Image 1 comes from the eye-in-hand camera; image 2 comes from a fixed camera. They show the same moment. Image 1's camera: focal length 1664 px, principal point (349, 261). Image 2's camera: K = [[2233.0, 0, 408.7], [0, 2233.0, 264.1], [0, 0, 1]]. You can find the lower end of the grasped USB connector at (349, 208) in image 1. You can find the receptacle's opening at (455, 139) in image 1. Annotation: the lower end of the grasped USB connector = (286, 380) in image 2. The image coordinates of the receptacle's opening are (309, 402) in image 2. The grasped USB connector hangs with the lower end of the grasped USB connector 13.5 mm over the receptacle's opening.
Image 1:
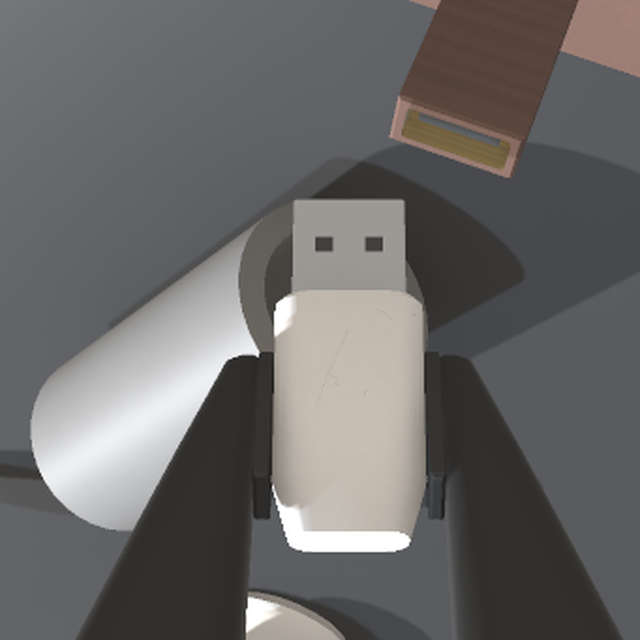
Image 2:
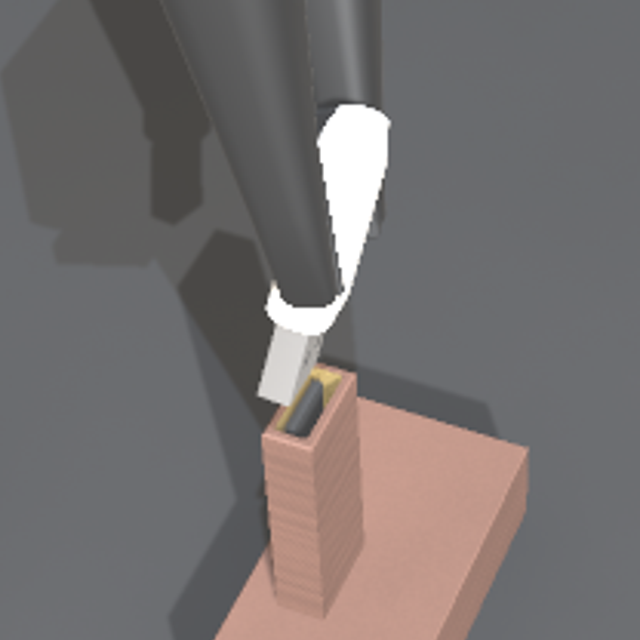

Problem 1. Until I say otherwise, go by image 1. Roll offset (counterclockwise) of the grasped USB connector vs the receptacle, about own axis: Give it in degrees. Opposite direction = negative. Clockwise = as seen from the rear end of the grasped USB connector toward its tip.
+6

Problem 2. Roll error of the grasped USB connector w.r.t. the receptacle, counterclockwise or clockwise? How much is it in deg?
counterclockwise, 6°

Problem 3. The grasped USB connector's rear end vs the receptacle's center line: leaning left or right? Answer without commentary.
right

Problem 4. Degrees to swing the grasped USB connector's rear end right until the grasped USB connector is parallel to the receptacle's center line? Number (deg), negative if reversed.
-21

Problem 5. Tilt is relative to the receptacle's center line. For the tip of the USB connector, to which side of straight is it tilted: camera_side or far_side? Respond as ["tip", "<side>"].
["tip", "camera_side"]

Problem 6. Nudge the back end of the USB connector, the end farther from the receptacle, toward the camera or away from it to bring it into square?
Toward the camera
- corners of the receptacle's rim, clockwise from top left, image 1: (407, 107), (511, 143), (503, 170), (400, 135)
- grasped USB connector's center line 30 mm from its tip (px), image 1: (349, 466)
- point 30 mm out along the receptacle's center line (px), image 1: (372, 343)
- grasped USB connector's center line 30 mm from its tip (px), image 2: (340, 182)
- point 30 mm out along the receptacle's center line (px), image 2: (297, 247)
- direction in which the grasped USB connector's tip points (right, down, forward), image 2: [-0.25, 0.84, 0.49]
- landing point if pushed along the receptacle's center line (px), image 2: (292, 447)
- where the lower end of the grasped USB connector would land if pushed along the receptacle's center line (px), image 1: (387, 123)

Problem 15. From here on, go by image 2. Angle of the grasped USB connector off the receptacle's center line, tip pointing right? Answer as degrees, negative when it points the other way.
-17

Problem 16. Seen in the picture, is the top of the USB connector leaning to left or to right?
right
